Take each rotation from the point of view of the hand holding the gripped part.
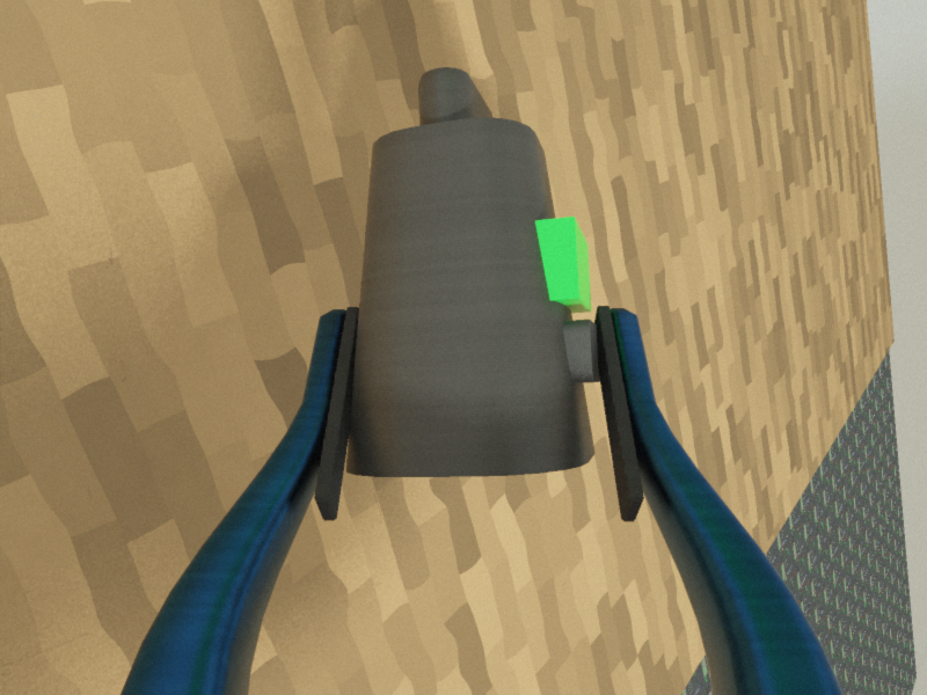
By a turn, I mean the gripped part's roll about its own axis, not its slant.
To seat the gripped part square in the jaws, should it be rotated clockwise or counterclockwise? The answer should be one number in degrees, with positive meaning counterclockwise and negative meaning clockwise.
-15

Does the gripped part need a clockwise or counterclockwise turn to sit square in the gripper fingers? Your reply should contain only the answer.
clockwise
